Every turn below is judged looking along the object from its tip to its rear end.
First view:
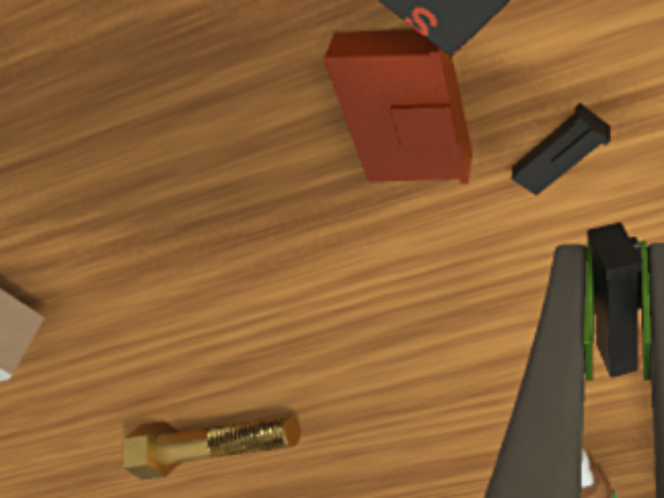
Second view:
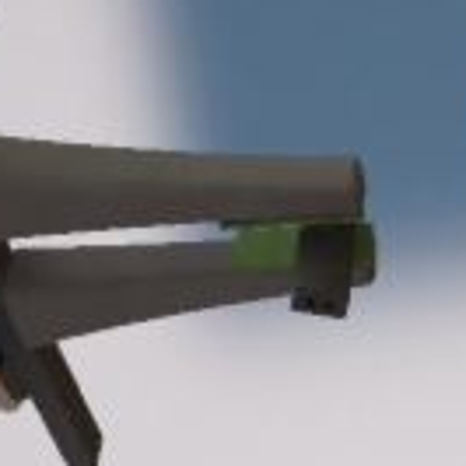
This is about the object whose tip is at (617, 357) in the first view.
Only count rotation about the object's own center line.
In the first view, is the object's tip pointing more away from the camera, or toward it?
Away

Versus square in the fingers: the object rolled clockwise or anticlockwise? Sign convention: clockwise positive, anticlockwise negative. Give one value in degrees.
19
